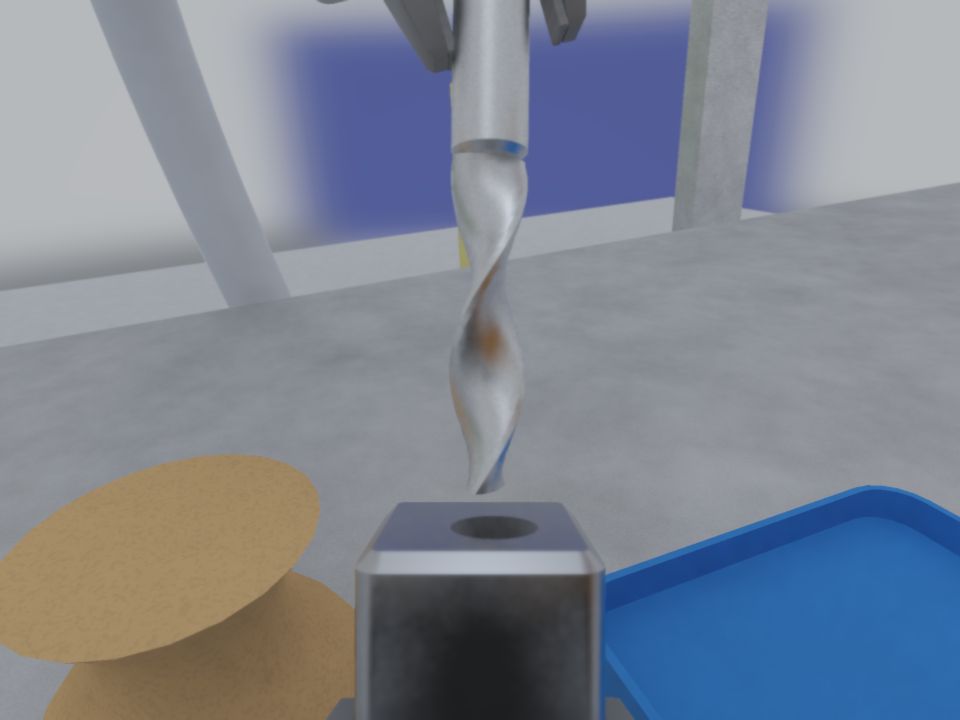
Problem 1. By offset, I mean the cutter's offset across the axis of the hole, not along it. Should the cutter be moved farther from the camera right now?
No
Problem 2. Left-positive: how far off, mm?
1 mm
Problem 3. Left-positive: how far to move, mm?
-1 mm
